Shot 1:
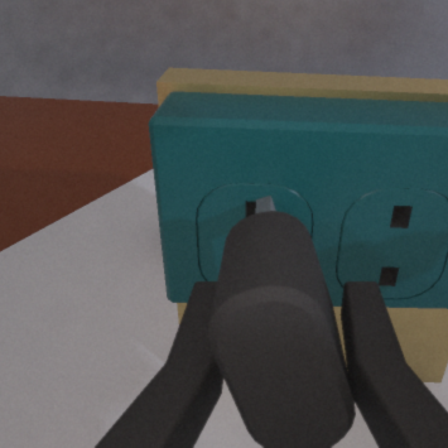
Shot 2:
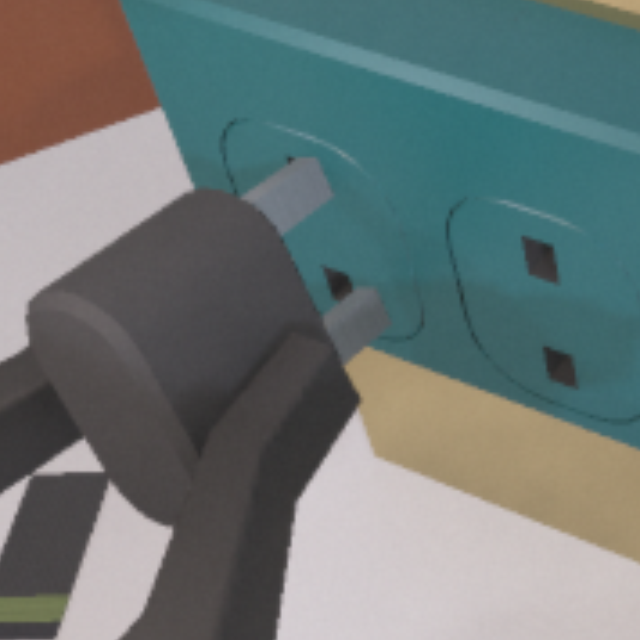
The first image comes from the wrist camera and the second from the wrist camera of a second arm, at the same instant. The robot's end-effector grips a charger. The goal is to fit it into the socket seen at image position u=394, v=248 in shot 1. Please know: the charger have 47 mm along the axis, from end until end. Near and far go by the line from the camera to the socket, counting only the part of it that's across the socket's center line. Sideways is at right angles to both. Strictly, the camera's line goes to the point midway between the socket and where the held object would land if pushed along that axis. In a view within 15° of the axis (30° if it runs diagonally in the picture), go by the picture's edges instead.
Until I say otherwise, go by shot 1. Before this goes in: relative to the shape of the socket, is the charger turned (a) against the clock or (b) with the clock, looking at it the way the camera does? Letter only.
a
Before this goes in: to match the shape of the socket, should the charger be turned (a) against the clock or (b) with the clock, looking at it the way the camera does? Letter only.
b
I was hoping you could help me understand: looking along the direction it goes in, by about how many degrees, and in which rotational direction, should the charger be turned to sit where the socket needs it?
19° clockwise
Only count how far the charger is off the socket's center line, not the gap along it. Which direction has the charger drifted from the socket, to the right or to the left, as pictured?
It has drifted to the left.
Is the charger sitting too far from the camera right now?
No
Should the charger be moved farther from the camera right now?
Yes
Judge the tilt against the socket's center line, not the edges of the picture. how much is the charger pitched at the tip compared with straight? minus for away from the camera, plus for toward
-8°
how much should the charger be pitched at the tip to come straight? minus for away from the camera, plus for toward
+8°
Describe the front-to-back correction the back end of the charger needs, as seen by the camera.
Leaning away from the camera
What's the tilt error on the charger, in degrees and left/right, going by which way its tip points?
3° left
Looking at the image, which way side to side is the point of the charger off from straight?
Left
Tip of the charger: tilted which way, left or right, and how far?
3° to the left
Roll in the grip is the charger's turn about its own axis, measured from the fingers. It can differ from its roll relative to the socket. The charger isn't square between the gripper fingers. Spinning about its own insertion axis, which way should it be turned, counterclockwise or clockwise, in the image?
clockwise
